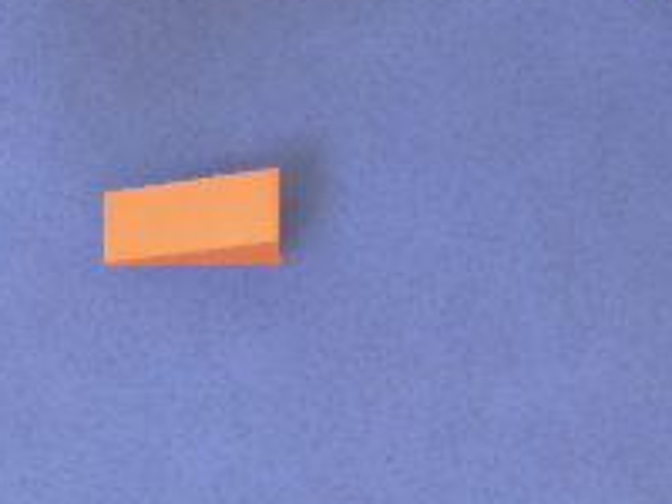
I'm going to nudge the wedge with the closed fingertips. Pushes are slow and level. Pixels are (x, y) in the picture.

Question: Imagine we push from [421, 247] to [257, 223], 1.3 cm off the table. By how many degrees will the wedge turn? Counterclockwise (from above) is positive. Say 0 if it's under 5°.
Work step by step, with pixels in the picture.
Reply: In the picture, it goes mostly left.
The center of mass is at [214, 221].
The push's line passes through the center of mass.
Pushing left, through the center of mass, slides it with almost no turn.
Answer: 0
